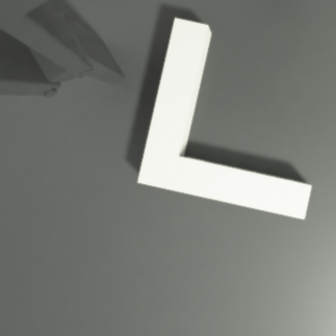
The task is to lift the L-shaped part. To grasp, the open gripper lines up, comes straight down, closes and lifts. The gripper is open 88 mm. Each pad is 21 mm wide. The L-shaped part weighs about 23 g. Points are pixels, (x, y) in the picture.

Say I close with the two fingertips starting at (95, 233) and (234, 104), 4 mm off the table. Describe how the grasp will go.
It's held firmly, and lifts cleanly.
